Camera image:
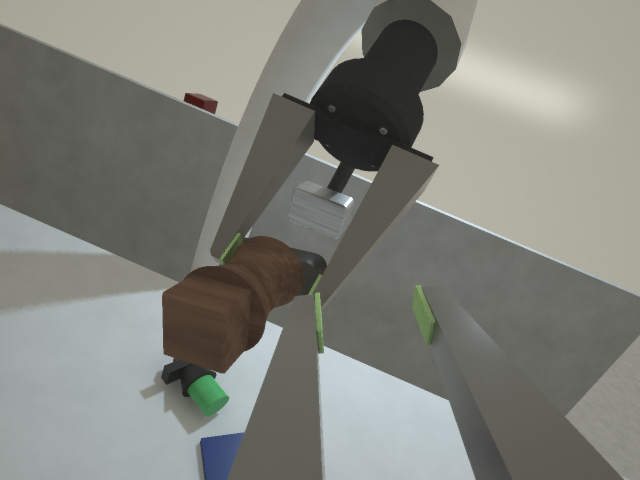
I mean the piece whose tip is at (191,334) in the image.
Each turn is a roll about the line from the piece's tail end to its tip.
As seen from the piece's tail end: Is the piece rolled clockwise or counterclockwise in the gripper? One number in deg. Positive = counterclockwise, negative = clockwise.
-14.8
